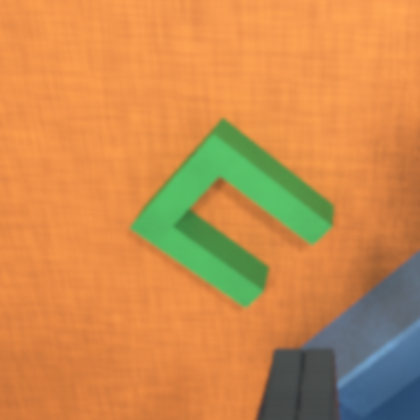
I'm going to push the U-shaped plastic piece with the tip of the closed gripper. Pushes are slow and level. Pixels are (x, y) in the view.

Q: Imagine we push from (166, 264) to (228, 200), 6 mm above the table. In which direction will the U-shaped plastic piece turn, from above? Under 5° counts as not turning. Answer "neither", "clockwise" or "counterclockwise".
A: neither
